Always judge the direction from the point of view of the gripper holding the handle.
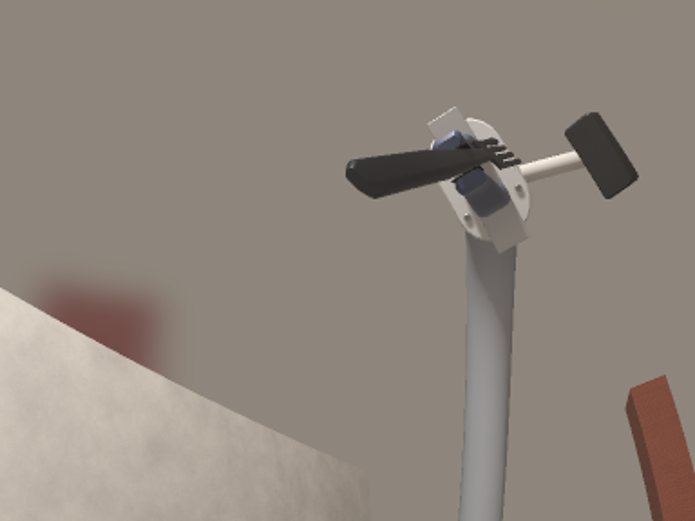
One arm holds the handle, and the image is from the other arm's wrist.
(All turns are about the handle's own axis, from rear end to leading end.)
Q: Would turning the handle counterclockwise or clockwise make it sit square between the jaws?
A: counterclockwise
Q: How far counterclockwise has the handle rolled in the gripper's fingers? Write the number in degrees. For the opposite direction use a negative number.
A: -19
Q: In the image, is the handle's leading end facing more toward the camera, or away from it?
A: toward
